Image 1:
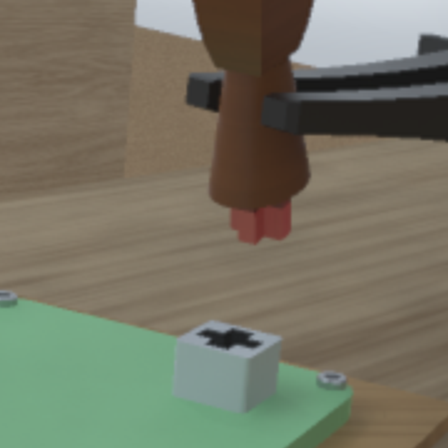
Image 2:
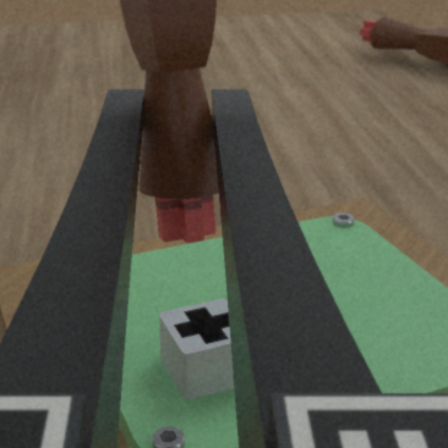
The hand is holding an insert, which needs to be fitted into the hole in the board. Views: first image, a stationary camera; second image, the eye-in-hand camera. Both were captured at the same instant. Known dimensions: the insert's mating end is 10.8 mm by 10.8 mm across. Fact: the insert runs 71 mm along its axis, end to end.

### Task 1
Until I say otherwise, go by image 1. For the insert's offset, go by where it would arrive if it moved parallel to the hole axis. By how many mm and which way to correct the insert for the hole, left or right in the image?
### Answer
4 mm left
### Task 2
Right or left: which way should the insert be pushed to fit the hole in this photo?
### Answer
It should be pushed to the left.
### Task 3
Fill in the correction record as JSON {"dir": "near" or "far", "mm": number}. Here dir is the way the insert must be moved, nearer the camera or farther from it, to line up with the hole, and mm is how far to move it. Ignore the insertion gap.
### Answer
{"dir": "far", "mm": 1}
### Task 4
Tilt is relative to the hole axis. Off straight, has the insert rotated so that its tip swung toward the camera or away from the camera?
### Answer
Away from the camera
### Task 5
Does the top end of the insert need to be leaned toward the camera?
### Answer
No
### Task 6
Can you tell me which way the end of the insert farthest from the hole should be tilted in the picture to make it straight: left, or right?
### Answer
Right
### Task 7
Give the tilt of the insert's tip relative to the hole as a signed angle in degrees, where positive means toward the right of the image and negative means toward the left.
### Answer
+6.2°
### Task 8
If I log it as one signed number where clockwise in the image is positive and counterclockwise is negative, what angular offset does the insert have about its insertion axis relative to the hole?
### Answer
2.9°
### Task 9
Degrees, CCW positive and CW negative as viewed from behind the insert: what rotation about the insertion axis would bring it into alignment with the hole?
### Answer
2.9°
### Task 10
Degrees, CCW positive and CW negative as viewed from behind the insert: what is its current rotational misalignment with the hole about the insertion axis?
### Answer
-2.9°
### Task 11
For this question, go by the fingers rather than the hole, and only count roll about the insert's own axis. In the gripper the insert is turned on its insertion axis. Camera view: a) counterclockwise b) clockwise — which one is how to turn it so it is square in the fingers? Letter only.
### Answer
b
